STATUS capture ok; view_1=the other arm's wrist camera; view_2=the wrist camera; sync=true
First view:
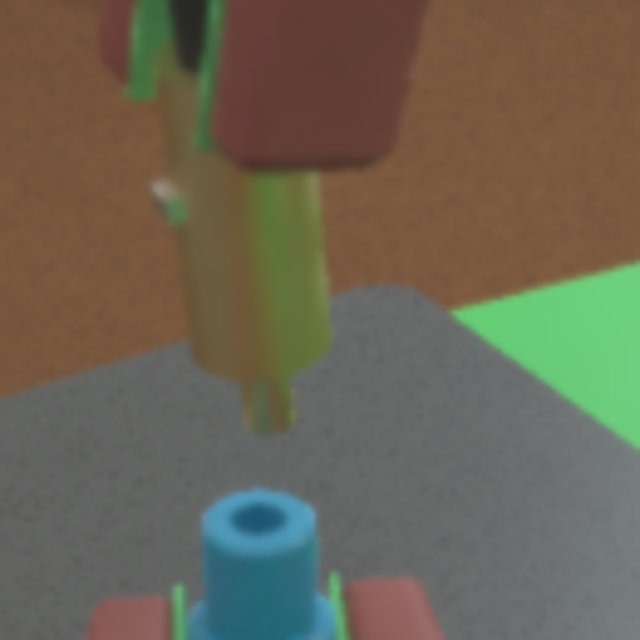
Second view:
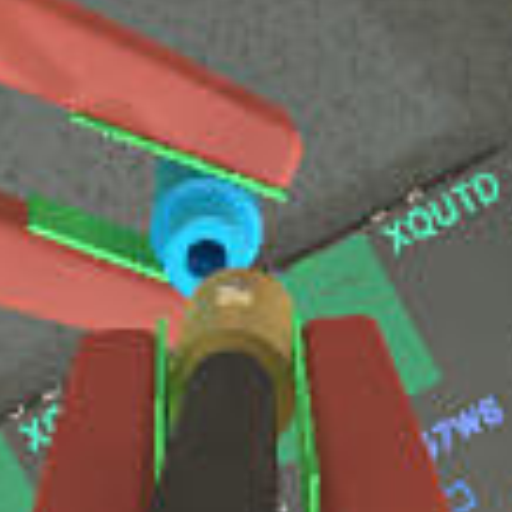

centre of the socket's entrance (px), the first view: [258, 519]
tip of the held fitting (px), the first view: [269, 422]
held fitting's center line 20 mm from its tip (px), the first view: [244, 202]
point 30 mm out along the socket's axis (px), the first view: [246, 165]
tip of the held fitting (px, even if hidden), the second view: [241, 305]
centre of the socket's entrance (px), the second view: [206, 259]
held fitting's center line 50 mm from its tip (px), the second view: [221, 459]
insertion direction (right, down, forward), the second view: [-0.03, -0.07, 1.00]
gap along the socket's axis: 6.0 mm
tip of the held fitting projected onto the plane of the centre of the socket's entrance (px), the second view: [240, 286]
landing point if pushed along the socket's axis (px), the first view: [271, 488]
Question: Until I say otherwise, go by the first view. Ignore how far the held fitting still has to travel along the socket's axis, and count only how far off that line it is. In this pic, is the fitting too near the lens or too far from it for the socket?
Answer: Too far
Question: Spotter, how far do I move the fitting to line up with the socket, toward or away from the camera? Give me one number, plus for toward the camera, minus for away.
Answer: +4.4 mm
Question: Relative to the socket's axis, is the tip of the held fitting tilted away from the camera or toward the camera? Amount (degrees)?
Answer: away, 5.3°
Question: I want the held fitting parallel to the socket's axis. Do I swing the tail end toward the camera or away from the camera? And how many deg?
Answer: away, 5.3°
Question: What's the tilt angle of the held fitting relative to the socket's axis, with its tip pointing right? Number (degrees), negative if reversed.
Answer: 4.0
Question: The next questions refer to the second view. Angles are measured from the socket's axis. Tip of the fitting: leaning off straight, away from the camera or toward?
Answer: Away
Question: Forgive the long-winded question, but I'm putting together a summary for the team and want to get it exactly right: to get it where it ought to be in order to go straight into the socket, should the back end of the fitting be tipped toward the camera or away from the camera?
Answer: Away
